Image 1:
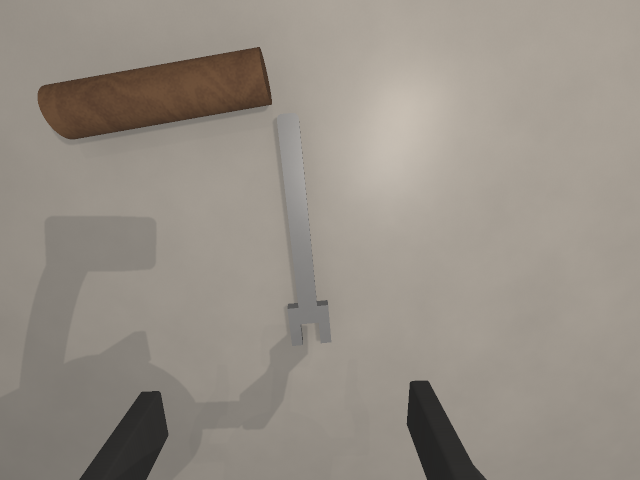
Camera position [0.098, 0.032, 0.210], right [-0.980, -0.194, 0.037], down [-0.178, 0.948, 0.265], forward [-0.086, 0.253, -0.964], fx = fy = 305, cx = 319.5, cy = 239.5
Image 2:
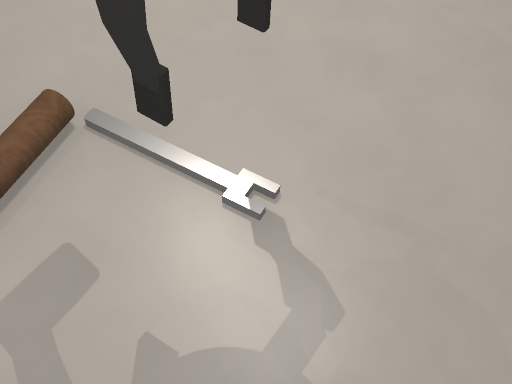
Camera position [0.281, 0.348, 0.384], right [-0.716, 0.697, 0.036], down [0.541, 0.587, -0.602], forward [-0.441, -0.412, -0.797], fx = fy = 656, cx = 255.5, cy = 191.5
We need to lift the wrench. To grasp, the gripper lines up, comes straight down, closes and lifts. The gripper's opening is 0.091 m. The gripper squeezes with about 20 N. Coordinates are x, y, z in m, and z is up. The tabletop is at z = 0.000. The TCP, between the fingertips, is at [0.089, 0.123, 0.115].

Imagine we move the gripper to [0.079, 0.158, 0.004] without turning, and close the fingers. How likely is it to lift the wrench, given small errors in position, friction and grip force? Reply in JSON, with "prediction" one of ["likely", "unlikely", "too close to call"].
{"prediction": "likely"}

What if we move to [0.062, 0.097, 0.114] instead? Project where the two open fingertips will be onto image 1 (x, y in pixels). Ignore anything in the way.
[246, 361] and [493, 352]

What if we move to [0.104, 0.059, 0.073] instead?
[182, 216] and [383, 211]

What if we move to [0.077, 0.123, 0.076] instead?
[224, 351] and [404, 345]

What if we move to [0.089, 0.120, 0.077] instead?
[201, 344] and [385, 337]

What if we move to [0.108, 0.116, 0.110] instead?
[120, 380] and [360, 371]

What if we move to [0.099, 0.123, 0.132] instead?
[105, 453] and [392, 439]

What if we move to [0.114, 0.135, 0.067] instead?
[154, 350] and [327, 344]
